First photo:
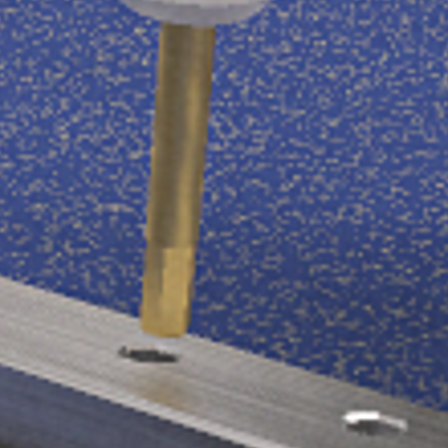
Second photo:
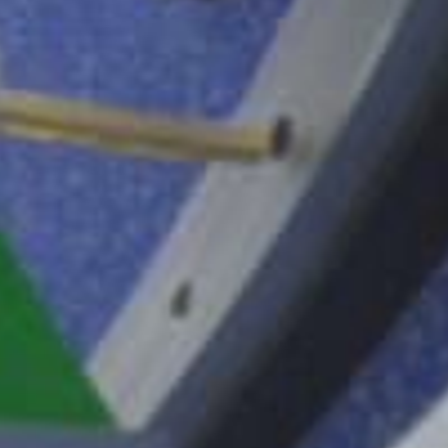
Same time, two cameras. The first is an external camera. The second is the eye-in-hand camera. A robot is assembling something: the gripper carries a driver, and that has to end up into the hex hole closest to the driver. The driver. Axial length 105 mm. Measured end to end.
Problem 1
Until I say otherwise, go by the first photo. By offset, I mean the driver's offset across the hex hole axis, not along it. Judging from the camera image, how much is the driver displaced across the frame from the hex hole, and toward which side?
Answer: 1.4 mm toward the right
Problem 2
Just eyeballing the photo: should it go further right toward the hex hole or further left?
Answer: It should go further left.
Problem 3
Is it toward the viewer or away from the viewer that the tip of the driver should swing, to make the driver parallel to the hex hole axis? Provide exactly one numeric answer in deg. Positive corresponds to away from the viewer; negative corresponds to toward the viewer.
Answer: -9
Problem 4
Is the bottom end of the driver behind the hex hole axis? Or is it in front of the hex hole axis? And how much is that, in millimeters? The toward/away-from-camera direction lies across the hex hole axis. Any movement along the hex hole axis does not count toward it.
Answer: 0.4 mm behind
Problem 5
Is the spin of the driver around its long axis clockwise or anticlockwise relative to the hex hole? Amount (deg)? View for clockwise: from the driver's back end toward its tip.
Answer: Can't tell exactly from this view: somewhere between 27° clockwise and 9° anticlockwise. A closer look or another angle would help.
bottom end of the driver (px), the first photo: [164, 329]
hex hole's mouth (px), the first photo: [150, 353]
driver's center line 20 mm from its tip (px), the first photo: [179, 142]
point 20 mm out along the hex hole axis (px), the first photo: [160, 157]
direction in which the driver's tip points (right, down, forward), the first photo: [-0.07, 0.85, 0.53]
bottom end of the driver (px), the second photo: [260, 146]
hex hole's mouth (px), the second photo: [277, 138]
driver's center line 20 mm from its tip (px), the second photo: [103, 125]
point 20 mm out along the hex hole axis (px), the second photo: [132, 112]
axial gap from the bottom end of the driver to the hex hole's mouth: 2.5 mm
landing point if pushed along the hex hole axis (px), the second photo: [278, 148]
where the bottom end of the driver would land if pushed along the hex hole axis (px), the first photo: [163, 353]
